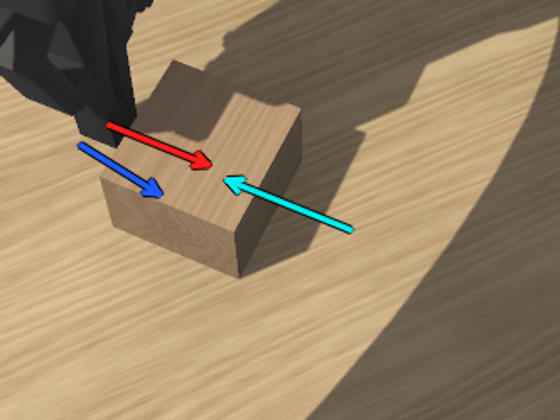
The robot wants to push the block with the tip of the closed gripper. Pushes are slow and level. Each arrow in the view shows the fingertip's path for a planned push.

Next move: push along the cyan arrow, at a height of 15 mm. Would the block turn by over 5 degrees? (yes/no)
no
